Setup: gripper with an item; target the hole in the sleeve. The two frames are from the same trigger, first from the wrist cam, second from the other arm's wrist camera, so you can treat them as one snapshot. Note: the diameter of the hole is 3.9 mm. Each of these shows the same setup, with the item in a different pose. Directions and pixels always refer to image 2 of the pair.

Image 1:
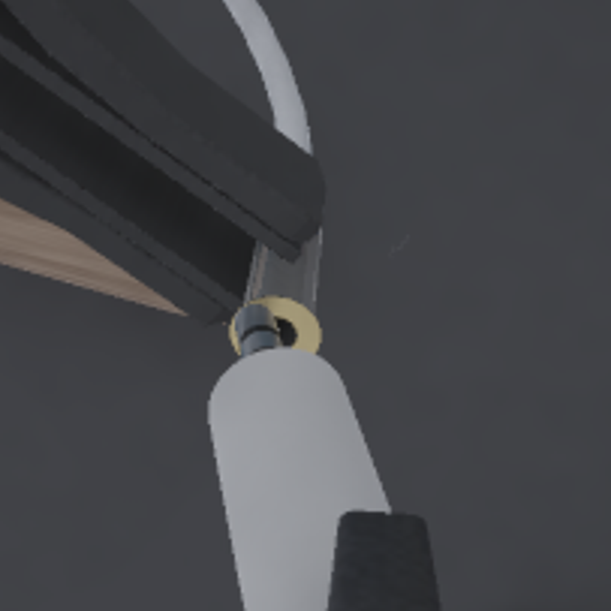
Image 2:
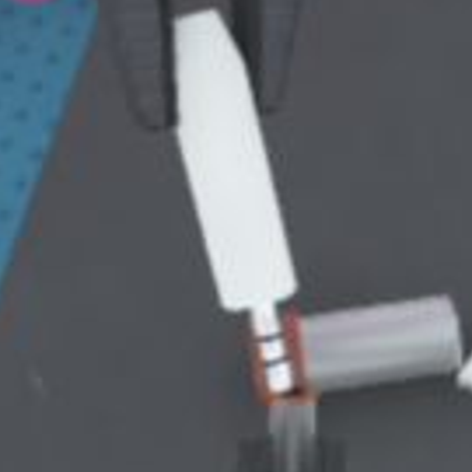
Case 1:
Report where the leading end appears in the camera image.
(282, 389)

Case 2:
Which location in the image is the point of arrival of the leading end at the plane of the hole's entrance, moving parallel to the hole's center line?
(283, 401)

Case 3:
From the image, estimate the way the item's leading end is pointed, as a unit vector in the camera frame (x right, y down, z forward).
[0.23, 0.89, 0.39]

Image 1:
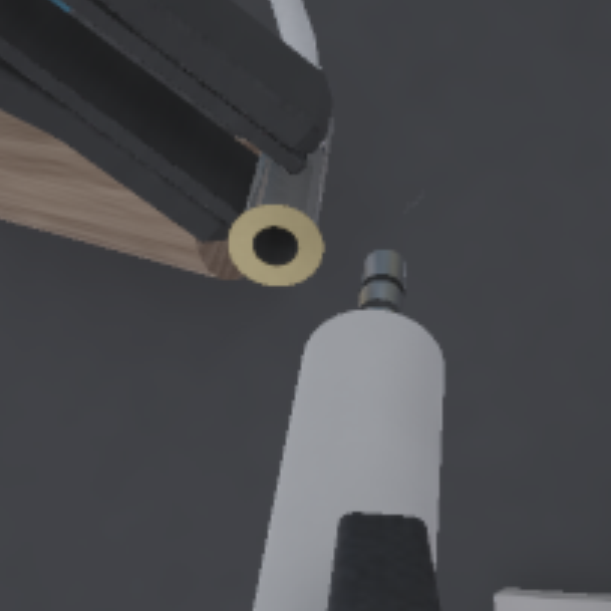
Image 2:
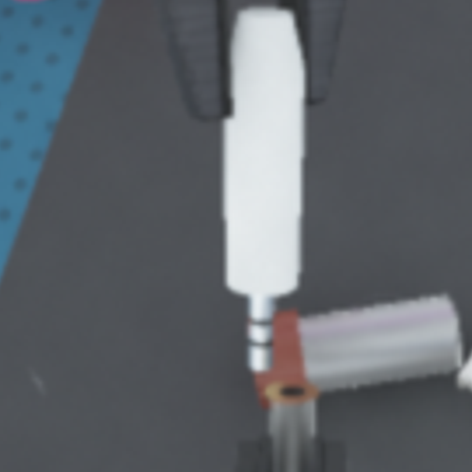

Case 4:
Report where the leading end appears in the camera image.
(261, 368)

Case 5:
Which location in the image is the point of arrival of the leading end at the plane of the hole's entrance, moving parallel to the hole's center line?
(261, 369)

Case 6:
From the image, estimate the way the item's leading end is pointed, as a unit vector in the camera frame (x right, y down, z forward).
[-0.03, 0.85, 0.53]
